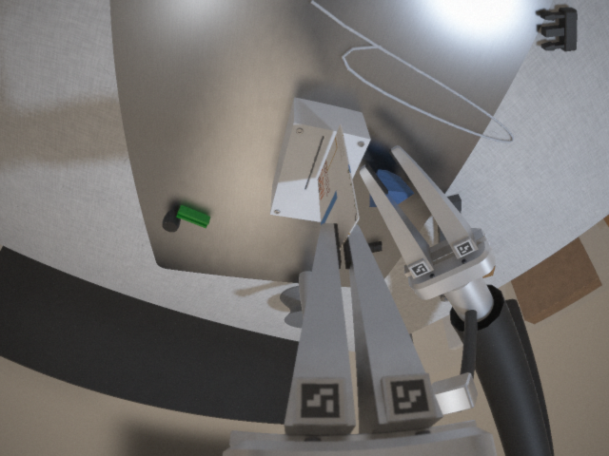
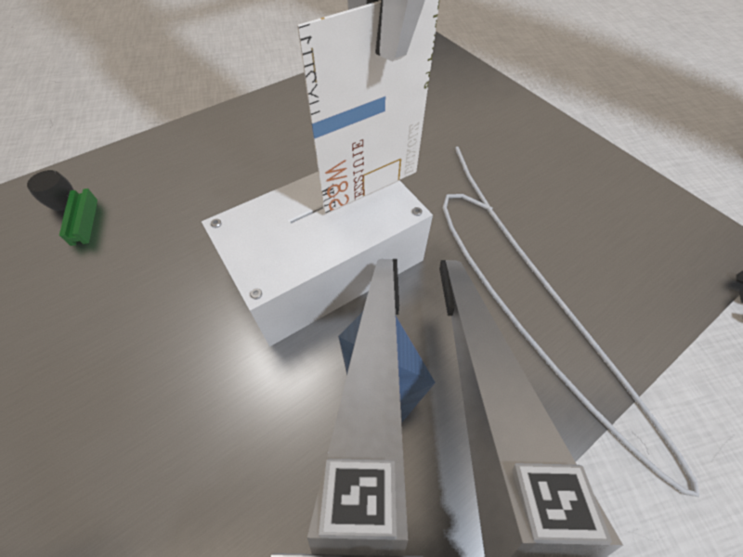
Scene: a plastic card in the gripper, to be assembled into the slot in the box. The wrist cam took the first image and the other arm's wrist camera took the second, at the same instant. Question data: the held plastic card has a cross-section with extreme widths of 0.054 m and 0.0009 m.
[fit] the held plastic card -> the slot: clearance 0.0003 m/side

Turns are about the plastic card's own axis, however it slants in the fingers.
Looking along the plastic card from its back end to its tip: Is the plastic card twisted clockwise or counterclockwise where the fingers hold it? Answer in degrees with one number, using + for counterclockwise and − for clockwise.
-14
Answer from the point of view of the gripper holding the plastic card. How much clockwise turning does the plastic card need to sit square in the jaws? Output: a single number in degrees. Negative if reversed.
-14
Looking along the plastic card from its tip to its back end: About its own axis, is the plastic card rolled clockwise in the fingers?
no
